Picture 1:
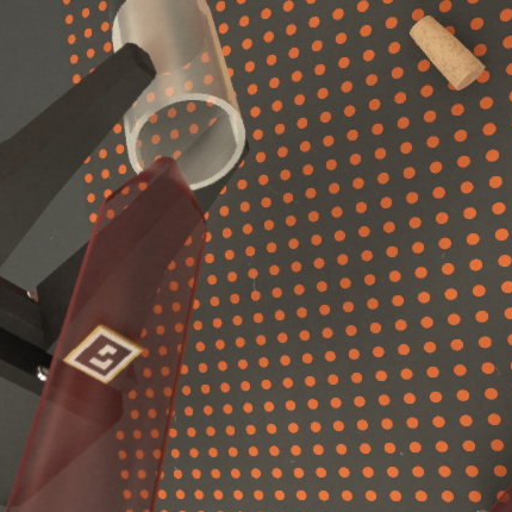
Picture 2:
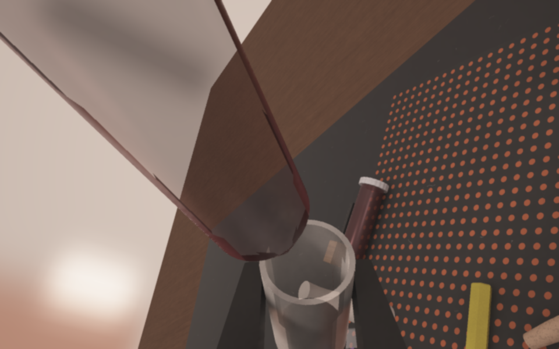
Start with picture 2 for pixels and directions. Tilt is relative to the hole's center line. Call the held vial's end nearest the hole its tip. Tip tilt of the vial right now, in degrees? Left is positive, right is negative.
-11°
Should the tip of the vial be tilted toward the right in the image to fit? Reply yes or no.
no
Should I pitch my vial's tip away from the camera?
No.
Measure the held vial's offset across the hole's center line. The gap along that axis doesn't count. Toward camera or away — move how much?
2 mm away from the camera.
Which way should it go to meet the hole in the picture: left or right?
Right
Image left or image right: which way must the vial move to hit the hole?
Image right
